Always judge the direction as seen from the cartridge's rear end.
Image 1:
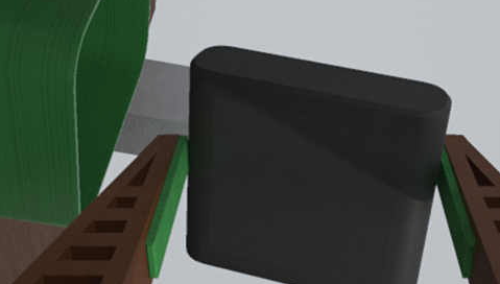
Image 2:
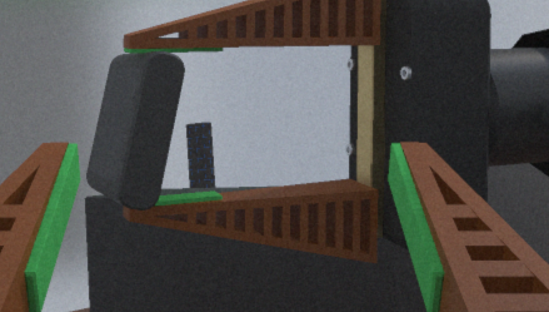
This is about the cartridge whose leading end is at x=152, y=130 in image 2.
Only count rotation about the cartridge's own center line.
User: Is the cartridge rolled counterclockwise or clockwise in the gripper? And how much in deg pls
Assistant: counterclockwise, 14 degrees

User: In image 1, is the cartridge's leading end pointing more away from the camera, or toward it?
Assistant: toward

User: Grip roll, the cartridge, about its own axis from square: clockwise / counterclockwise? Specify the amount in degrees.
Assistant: counterclockwise, 14 degrees
